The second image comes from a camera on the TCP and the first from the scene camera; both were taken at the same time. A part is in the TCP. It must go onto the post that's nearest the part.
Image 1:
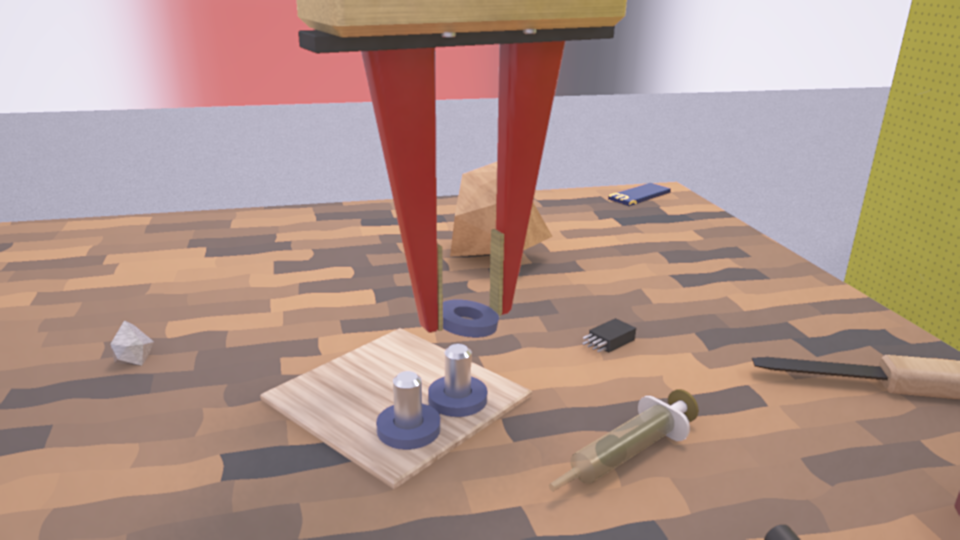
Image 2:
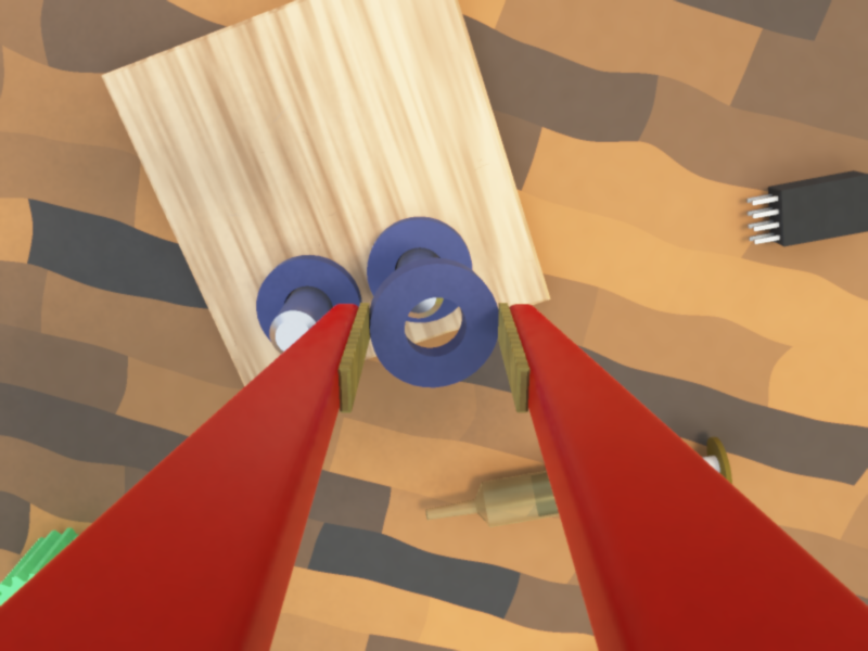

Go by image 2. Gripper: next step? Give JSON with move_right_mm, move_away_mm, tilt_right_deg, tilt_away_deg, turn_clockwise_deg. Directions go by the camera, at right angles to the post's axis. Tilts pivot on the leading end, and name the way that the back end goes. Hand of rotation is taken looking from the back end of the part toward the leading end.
{"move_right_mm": -3.3, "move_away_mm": -1.5, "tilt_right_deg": -9, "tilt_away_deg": -1, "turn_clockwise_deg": 0}
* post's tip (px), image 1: [458, 348]
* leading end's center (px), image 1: [466, 323]
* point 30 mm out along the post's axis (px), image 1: [458, 289]
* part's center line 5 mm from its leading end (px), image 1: [468, 313]
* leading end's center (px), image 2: [431, 319]
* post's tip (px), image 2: [418, 295]
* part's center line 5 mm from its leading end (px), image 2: [435, 327]
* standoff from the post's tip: 13.0 mm
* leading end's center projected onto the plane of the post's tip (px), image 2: [432, 302]
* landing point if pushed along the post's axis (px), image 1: [466, 348]
